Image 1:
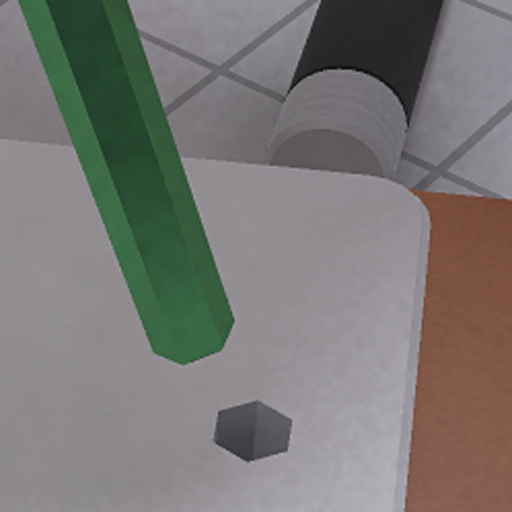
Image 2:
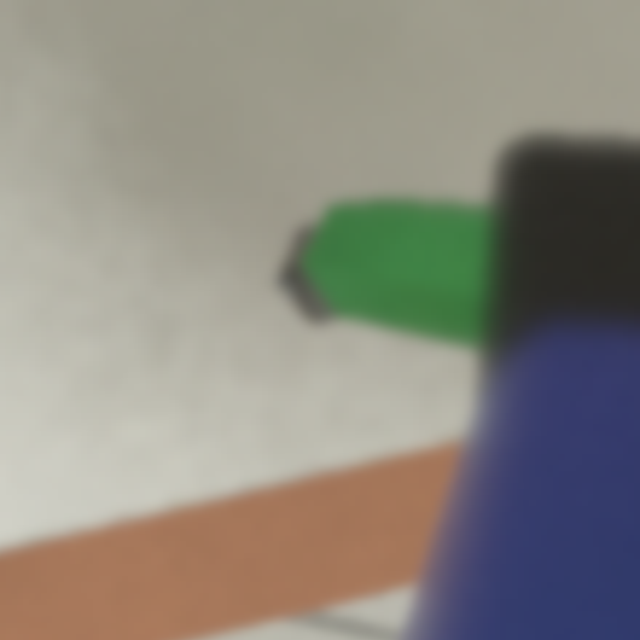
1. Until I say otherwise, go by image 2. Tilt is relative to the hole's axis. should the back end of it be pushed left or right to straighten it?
left

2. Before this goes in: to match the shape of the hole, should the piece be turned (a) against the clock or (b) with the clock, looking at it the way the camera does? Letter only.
a

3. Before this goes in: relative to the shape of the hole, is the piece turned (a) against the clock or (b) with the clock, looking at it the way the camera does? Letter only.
b

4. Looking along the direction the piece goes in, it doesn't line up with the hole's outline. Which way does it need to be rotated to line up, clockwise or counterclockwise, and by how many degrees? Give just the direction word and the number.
counterclockwise 8

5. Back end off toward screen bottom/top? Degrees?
Toward screen top, 20°

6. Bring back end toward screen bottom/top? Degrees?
Toward screen bottom, 20°

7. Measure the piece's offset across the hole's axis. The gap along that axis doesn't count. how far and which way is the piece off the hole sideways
1 mm left

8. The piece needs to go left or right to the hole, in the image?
Right

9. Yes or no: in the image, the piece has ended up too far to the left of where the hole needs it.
Yes

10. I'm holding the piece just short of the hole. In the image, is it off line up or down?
up

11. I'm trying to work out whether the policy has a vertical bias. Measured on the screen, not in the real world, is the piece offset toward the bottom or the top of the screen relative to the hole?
Top

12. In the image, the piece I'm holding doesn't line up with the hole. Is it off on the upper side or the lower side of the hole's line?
upper
